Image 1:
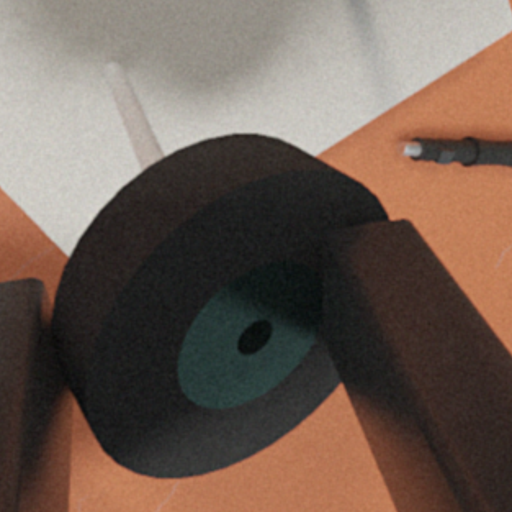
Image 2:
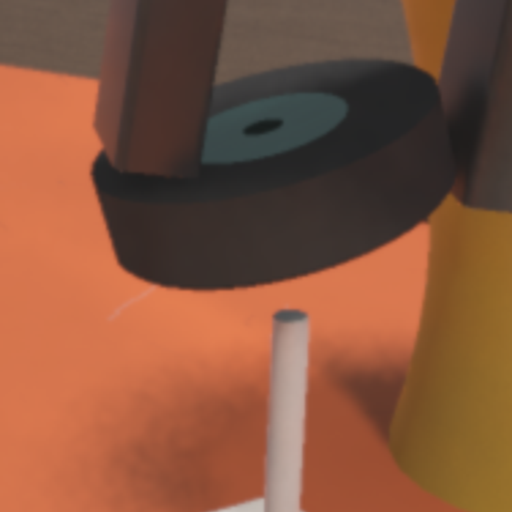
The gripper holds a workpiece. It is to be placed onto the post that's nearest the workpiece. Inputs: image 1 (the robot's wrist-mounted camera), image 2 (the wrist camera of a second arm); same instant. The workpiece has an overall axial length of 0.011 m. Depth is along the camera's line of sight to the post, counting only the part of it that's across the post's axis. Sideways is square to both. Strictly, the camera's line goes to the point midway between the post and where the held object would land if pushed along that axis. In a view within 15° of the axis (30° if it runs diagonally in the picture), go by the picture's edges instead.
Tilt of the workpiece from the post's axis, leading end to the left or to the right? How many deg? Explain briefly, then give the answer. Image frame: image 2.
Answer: Leading end at x=285, y=212
10 mm back along its center line: x=265, y=135
If it were straight, that would be at x=288, y=132
The difference has a component of 23.3 px to the left
At about 8.41 px/mm, that's 23.3 / 8.41 = 2.8 mm
Its rear end leans asin(2.8 / 10) = 16° that way, so its leading end points to the right
So: 16° right
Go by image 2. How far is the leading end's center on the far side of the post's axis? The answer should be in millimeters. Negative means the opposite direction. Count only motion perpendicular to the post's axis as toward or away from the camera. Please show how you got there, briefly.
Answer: Image 2: leading end at x=285, y=212, post at x=291, y=314
Image 1: leading end at x=202, y=283, post at x=173, y=210
Let g be the gap along the axis, d the offset away from image 2's camera, and s the offset to the right in image 2
s ≈ -1.3 mm
In image 2 it looks 12.2 mm out along the axis: 0.93 g + 0.36 d = 12.2
In image 1 it looks 10.1 mm out along the axis: 0.6 g + 0.72 d - 0.35 s = 10.1
Solving: g = 11.7 mm, d = 3.6 mm
So: 3.6
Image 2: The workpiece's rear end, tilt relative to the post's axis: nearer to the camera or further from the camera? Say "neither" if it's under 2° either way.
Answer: nearer
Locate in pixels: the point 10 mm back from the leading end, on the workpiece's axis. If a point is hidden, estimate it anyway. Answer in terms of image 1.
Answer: x=249, y=331
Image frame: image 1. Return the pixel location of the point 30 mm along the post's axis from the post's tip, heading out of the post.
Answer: x=246, y=375
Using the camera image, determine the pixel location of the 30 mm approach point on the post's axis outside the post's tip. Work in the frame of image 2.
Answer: x=303, y=70
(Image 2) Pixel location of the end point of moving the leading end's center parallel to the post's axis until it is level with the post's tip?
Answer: x=280, y=303
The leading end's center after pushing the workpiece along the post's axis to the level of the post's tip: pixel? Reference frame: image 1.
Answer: x=179, y=230
